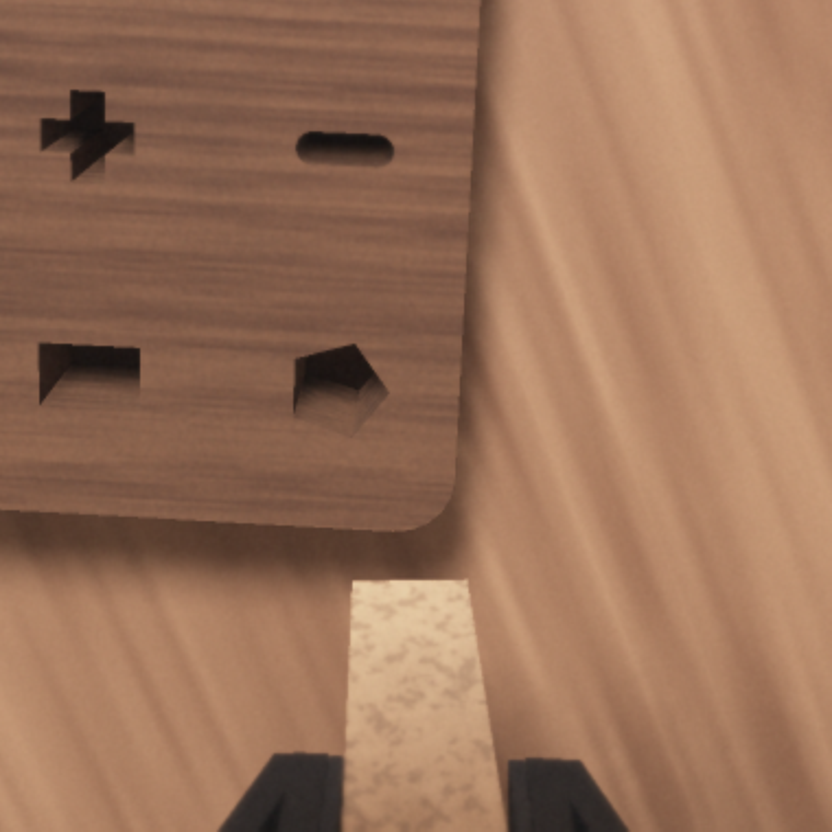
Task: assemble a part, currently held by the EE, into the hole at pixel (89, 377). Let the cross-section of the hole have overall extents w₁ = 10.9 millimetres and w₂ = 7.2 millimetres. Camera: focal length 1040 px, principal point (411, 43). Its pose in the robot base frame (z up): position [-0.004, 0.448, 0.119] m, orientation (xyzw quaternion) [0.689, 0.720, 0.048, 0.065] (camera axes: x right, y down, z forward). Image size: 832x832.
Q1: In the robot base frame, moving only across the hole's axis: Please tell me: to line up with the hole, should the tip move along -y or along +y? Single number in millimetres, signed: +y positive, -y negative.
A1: -35
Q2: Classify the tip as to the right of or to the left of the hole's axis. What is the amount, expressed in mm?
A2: 36 mm right
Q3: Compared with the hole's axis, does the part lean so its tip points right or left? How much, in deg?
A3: 1° left
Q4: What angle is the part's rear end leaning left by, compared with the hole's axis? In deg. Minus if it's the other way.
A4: -1
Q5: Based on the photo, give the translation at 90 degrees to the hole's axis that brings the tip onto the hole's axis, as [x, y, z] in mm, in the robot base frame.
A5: [-7.1, -35.1, 0.0]
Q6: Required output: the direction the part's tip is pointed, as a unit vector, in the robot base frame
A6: [0.12, -0.06, -0.99]
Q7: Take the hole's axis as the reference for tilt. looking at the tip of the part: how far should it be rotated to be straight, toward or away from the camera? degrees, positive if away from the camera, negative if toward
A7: -8°
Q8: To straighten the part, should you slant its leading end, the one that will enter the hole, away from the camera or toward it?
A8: toward
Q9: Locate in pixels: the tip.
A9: (409, 613)
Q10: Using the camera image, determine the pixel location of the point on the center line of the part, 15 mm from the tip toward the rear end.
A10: (416, 740)
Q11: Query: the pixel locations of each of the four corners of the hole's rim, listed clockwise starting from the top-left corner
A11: (38, 342), (140, 347), (140, 411), (39, 406)
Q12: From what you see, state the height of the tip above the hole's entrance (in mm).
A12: 24
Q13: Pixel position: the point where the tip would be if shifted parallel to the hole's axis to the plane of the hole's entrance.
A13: (416, 457)
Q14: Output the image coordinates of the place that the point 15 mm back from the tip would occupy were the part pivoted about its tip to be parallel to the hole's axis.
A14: (403, 764)
